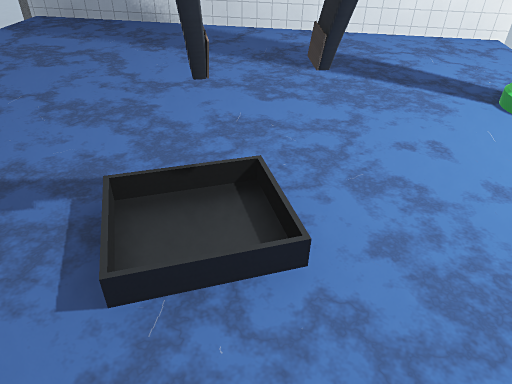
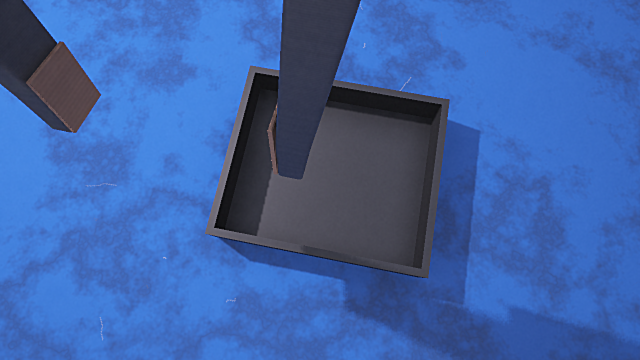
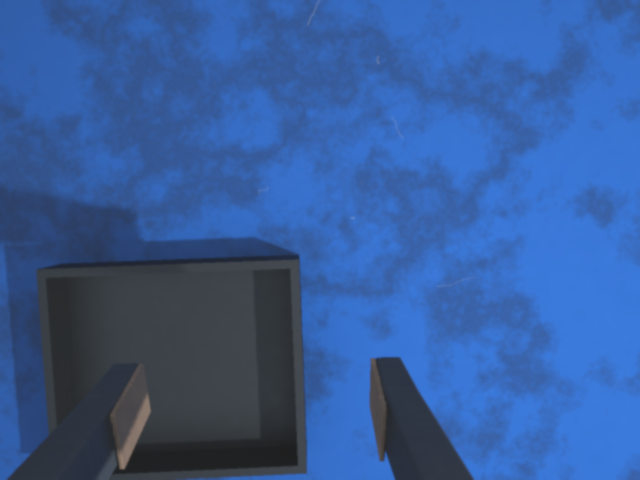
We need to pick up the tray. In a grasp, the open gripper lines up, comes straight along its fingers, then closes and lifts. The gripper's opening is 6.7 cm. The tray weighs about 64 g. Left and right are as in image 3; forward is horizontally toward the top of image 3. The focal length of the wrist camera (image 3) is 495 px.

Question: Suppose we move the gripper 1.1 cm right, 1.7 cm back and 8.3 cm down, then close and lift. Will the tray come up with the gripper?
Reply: Yes.

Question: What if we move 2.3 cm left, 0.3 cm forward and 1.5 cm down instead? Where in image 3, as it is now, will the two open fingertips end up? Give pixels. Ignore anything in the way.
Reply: (92, 362) and (296, 357)
